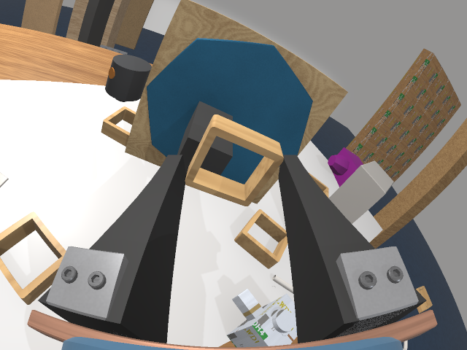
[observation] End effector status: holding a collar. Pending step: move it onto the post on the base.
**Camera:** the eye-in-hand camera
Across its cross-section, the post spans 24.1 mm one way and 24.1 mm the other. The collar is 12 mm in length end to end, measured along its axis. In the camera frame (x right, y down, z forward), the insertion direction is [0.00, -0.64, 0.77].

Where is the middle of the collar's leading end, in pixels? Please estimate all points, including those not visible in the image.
(232, 156)
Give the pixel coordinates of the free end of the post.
(200, 164)
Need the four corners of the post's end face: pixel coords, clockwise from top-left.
(187, 137), (232, 156), (212, 187), (171, 172)
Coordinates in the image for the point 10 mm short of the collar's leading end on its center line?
(232, 169)
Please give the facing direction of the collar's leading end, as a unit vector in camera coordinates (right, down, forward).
[0.02, -0.63, 0.78]
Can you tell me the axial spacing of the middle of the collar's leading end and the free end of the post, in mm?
2.9 mm
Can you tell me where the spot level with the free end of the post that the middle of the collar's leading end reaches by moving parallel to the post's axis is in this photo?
(232, 152)
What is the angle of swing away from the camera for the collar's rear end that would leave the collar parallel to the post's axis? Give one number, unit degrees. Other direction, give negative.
0
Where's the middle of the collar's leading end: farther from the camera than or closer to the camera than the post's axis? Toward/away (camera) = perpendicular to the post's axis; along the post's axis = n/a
closer
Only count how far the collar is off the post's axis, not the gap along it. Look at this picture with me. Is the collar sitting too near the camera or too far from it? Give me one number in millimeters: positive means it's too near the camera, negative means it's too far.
+9.1 mm
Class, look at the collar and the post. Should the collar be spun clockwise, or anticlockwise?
clockwise
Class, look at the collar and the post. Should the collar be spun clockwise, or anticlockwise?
clockwise
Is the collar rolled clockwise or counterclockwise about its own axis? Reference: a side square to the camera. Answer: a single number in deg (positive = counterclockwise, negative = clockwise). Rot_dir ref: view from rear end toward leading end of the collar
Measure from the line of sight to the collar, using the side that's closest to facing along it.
-25
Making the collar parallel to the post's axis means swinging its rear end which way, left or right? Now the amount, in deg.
right, 1°
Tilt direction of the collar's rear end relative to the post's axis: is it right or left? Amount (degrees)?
left, 1°
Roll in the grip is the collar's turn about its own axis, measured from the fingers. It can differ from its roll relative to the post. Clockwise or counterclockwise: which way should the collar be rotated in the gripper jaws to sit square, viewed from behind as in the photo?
Counterclockwise
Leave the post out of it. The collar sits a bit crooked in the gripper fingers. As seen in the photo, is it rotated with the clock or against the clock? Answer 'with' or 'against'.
with
